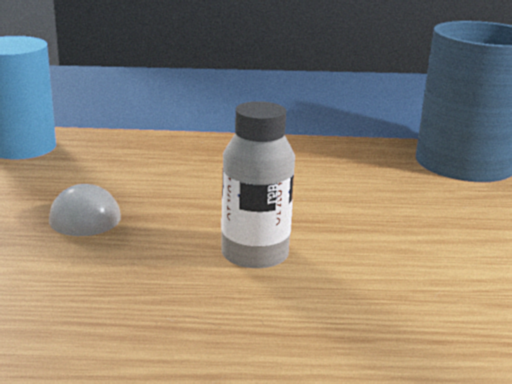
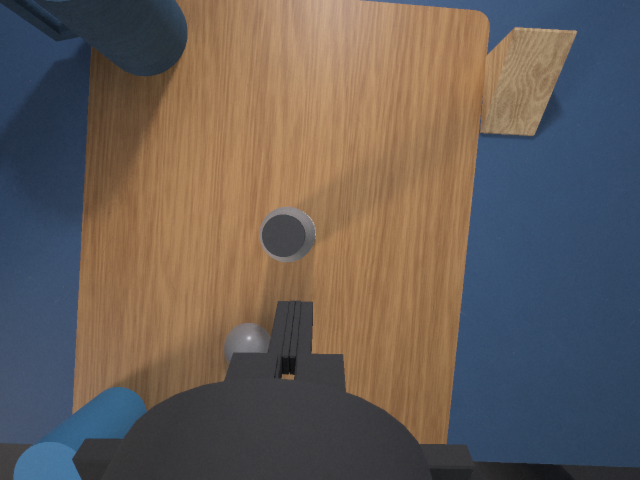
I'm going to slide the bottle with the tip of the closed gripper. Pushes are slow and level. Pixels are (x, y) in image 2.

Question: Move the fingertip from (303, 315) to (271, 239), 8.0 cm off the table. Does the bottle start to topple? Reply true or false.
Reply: true
